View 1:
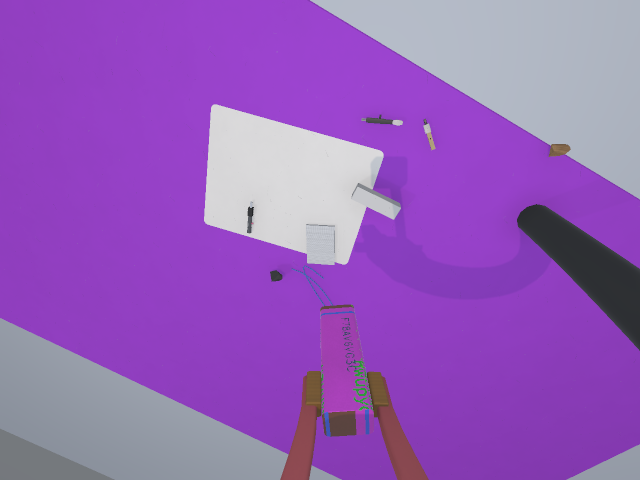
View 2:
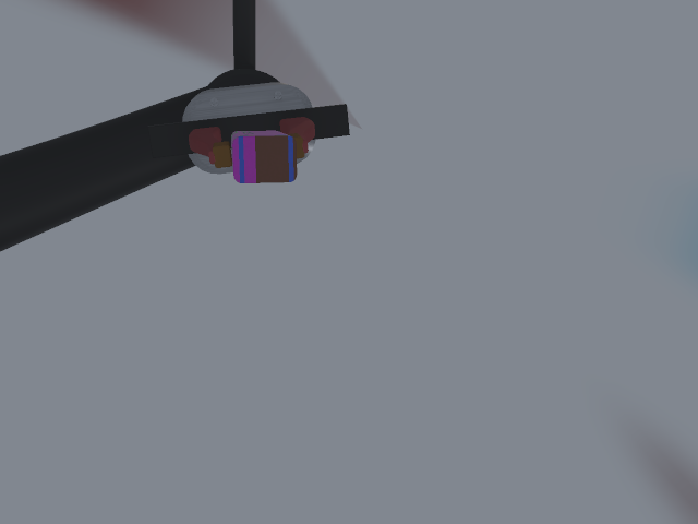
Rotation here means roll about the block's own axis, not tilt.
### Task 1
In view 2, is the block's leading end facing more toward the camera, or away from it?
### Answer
Toward

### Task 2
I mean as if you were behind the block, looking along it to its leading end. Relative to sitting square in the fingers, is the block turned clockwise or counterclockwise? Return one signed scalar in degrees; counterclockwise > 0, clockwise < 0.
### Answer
+6

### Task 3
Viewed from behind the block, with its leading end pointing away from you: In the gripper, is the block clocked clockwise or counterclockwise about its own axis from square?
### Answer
Counterclockwise
